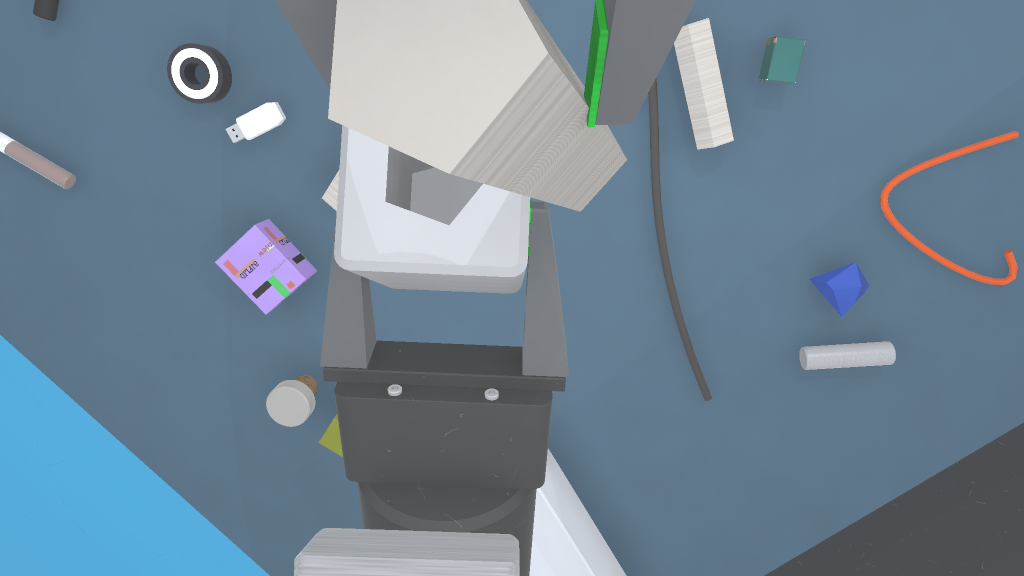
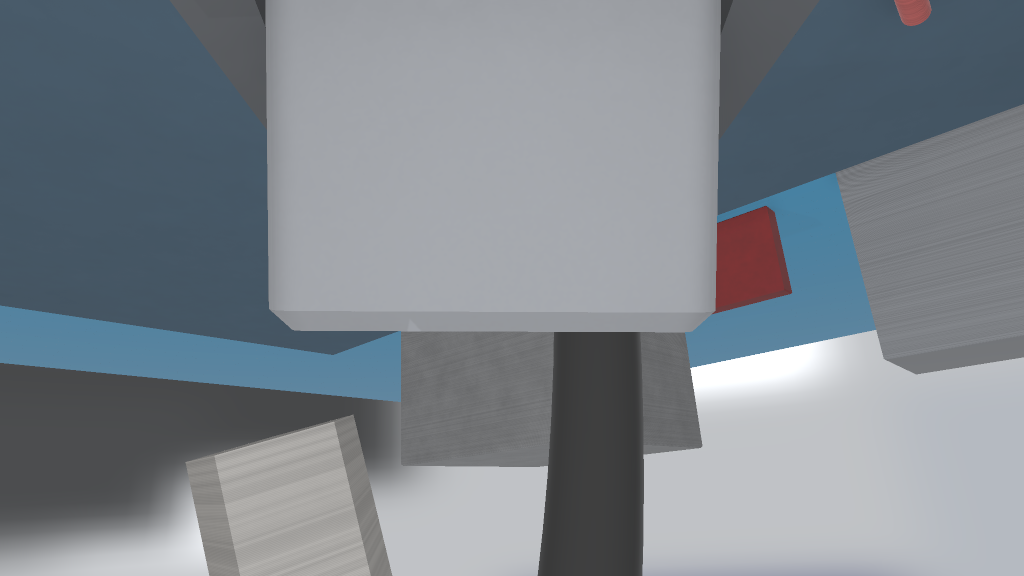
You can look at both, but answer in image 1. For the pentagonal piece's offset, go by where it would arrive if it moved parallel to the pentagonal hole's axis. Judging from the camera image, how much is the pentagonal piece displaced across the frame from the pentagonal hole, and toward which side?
34.7 mm toward the right
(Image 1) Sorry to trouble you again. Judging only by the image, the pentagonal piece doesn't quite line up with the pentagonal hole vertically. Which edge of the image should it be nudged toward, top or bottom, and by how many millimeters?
Top, 1.6 mm
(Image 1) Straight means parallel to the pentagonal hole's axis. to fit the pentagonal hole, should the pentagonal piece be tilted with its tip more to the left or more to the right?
left
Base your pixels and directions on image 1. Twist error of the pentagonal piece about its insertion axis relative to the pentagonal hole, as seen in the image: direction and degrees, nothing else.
clockwise 5°
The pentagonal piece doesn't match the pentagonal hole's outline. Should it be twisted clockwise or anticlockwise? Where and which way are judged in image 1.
anticlockwise
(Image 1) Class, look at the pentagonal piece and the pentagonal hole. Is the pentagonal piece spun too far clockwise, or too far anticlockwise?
clockwise
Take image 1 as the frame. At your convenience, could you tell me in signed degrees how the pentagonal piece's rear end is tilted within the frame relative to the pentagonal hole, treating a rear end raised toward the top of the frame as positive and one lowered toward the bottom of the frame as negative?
-8°
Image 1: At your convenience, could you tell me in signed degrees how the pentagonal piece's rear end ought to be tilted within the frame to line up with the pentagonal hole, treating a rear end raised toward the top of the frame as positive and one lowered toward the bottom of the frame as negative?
+8°
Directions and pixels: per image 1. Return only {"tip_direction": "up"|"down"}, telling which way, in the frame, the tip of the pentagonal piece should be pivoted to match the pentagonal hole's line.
{"tip_direction": "down"}
